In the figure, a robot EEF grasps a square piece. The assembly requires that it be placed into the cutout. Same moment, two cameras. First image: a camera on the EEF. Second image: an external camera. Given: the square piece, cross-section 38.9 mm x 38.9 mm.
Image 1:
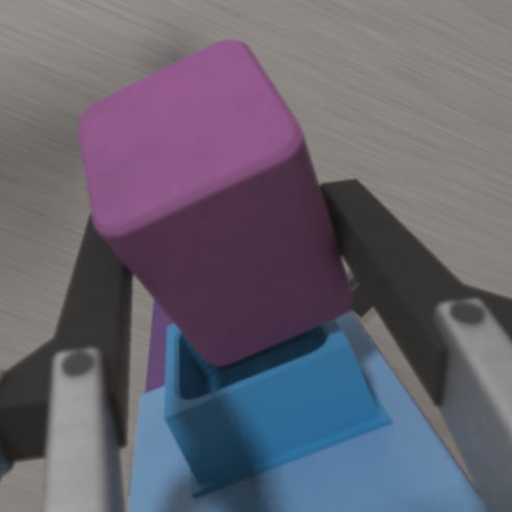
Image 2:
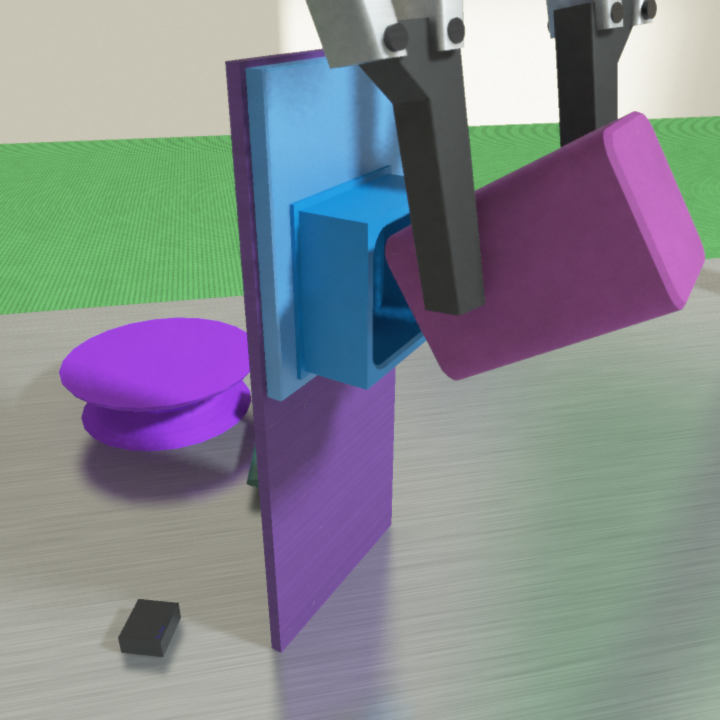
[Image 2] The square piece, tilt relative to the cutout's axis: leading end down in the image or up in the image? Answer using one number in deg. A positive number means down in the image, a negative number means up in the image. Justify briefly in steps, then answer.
Leading end at (445, 292)
50 mm back along its center line: (633, 214)
If it were straight, that would be at (645, 336)
The difference has a component of 114.2 px up in the image
At about 4.59 px/mm, that's 114.2 / 4.59 = 24.9 mm
Its tail end leans asin(24.9 / 50) = 30° that way, so its leading end points down in the image
Final answer: 30
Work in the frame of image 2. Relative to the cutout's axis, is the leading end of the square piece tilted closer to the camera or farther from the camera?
Farther
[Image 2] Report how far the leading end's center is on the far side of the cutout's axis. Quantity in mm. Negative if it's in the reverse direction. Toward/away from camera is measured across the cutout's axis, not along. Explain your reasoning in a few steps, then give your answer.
Image 2: leading end at (445, 292), cutout at (410, 282)
Image 1: leading end at (256, 278), cutout at (243, 334)
Let g be the gap along the axis, d the offset away from image 2's camera, and s the offset downward in image 2
s ≈ 0.4 mm
In image 2 it looks 9.4 mm out along the axis: 0.91 g + 0.42 d = 9.4
In image 1 it looks 9.0 mm across the axis (right is positive): -0.87 d + 0.49 s = 9.0
Solving: g = 15.0 mm, d = -10.1 mm
Final answer: -10.1
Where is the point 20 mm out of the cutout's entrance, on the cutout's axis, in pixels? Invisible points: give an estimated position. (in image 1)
(214, 270)
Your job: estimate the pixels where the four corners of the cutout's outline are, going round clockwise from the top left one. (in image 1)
(177, 327), (296, 278), (331, 342), (177, 403)
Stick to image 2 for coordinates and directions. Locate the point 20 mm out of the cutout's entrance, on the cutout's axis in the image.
(476, 297)
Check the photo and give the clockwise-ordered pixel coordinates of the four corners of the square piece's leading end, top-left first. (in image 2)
(379, 248), (442, 211), (500, 328), (448, 383)
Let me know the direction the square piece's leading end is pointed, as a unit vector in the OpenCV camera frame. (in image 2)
[-0.74, 0.28, 0.61]
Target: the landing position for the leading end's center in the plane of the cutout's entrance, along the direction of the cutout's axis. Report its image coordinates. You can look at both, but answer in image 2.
(394, 280)
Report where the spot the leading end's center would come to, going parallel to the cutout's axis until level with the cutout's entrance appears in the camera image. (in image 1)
(278, 327)
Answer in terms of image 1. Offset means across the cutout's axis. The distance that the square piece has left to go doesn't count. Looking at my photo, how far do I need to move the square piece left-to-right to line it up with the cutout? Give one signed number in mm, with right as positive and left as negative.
-9.1 mm
